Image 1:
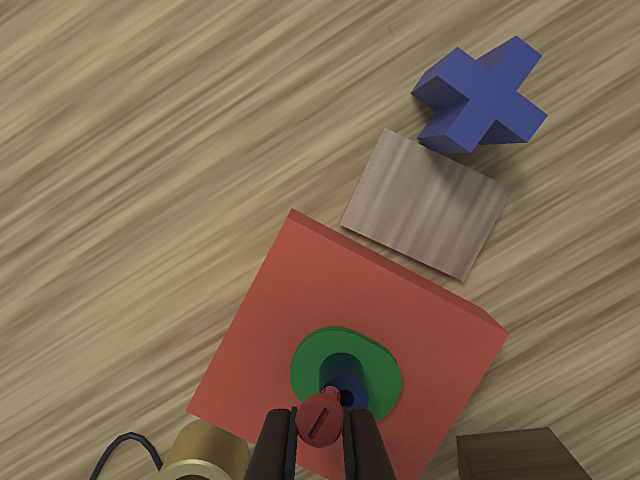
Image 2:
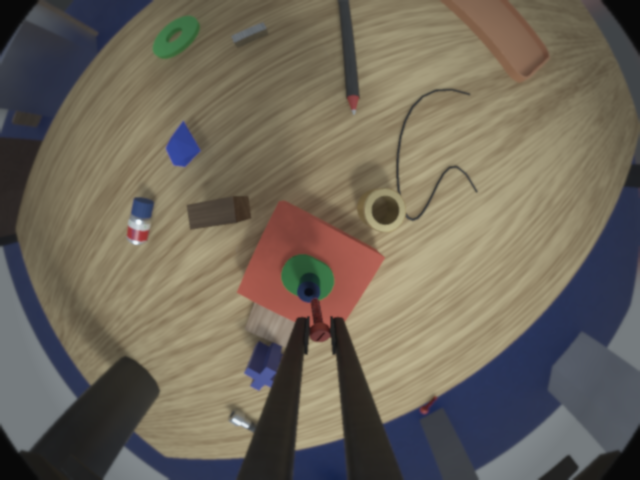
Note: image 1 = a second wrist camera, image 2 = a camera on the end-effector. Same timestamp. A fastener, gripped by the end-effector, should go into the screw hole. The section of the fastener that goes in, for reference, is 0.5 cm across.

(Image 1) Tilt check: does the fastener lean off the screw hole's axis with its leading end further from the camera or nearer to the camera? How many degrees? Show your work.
Leading end at [330, 395]
20 mm back along its center line: [321, 417]
If it were straight, that would be at [332, 444]
The difference has a component of 25.1 px nearer to the camera
At about 4.51 px/mm, that's 25.1 / 4.51 = 5.6 mm
Its back end leans asin(5.6 / 20) = 16° that way, so its leading end points further from the camera
So: Further, 16 deg

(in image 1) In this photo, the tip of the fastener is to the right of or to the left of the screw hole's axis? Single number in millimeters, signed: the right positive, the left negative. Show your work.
Leading end at [330, 395], screw hole at [343, 399]
Gap along the axis ≈ 4.6 mm
Pushed straight in, it lands at [330, 386]
Its miss has a component of 12.8 px to the left
Scale that way ≈ 3.94 px/mm
Offset = 12.8 / 3.94 = 3.2 mm
So: -3.2

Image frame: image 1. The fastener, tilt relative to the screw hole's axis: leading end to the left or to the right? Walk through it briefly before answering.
Leading end at [330, 395]
20 mm back along its center line: [321, 417]
If it were straight, that would be at [332, 444]
The difference has a component of 9.7 px to the left
At about 4.93 px/mm, that's 9.7 / 4.93 = 2.0 mm
Its back end leans asin(2.0 / 20) = 6° that way, so its leading end points to the right
So: Right

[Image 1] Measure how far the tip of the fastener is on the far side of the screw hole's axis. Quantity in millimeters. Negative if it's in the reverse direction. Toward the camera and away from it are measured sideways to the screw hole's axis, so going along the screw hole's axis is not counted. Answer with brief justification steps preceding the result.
Image 1: leading end at [330, 395], screw hole at [343, 399]
Image 2: leading end at [315, 301], screw hole at [308, 292]
Let g be the gap along the axis, d the offset away from image 1's camera, and s the offset to the right in image 1
s ≈ -3.2 mm
In image 1 it looks -1.1 mm out along the axis: 0.48 g + 0.88 d + 0.02 s = -1.1
In image 2 it looks 4.5 mm out along the axis: 0.4 g - 0.9 d + 0.18 s = 4.5
Solving: g = 4.5 mm, d = -3.6 mm
So: -3.6

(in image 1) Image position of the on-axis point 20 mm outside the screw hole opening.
[348, 446]

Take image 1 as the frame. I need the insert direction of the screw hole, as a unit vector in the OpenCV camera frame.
[0.00, -0.18, 0.98]

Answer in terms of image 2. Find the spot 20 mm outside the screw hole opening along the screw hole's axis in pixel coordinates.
[306, 309]

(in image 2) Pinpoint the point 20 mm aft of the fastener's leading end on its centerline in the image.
[319, 330]

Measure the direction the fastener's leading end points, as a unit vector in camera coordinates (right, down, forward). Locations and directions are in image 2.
[-0.12, -0.44, 0.89]

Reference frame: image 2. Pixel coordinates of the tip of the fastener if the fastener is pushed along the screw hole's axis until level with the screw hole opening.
[315, 298]

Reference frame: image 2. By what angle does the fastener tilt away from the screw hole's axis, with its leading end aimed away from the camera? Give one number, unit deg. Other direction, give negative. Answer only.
-15

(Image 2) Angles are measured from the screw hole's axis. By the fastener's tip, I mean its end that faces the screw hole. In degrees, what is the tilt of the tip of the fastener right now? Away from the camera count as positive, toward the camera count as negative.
-15°
